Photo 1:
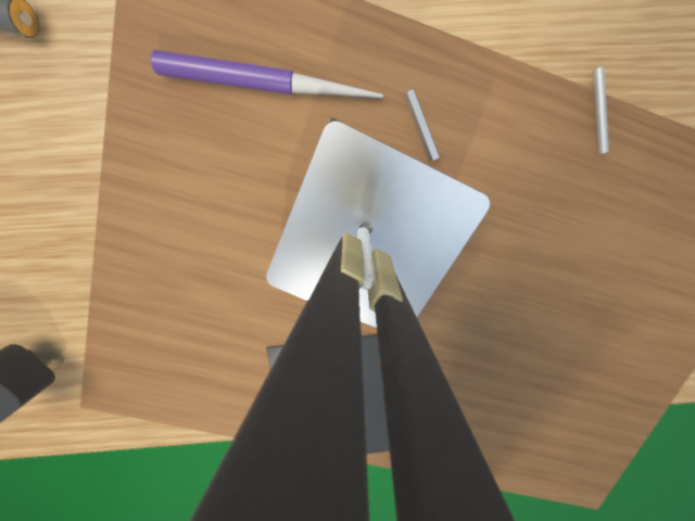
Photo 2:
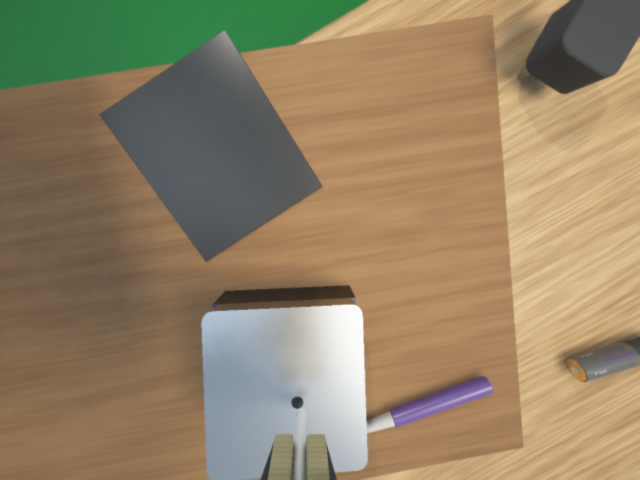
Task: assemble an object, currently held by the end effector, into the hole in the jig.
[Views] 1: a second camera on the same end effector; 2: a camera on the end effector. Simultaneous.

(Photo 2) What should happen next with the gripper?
Move the object 0.23 cm to the left. Then guide it straight in.
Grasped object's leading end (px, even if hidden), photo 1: (362, 232)
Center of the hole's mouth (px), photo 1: (366, 228)
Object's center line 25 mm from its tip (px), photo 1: (364, 251)
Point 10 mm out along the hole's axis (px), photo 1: (366, 234)
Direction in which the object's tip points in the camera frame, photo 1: [0.02, -0.41, 0.91]
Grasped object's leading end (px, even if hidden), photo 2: (301, 413)
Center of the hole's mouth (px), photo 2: (297, 402)
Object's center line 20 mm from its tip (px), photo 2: (300, 438)
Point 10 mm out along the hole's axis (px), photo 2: (296, 413)
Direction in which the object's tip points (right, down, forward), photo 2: [-0.05, 0.01, 1.00]
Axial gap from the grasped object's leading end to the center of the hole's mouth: 1.02 cm
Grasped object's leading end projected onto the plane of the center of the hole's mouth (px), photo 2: (301, 402)
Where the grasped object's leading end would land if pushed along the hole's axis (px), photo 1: (362, 226)
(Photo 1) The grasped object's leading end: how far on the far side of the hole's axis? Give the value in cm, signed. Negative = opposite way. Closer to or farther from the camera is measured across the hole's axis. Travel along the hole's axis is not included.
-0.13
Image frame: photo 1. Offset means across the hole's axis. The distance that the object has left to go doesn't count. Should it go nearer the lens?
No
